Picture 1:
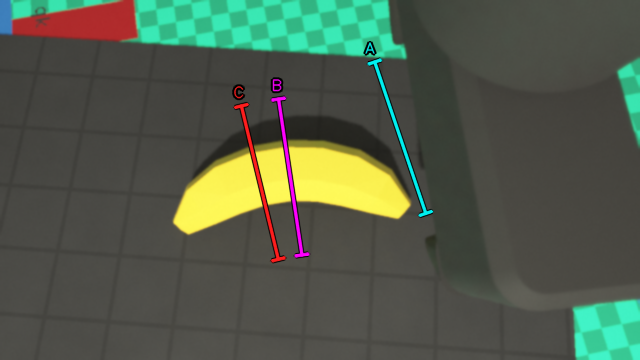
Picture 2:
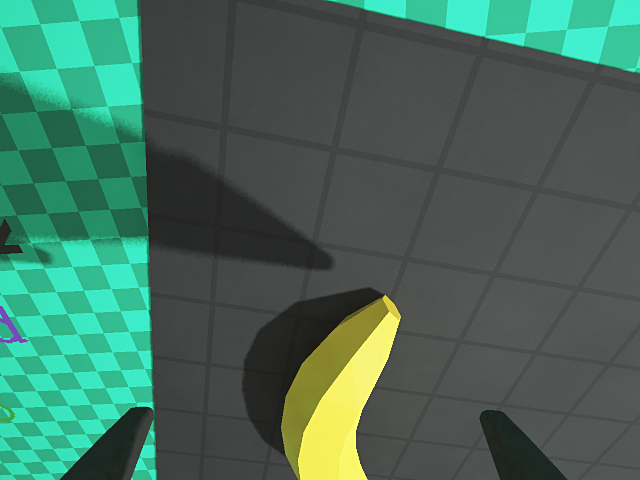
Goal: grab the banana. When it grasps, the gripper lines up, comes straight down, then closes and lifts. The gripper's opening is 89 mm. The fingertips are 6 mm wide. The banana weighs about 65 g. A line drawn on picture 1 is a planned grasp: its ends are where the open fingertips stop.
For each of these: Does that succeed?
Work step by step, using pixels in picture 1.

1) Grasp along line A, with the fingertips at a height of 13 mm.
Open fingertips: [374, 61] and [425, 213]
Way in: clear.
Between the pads: nothing. They close 6 mm to the side of it.
Answer: No.
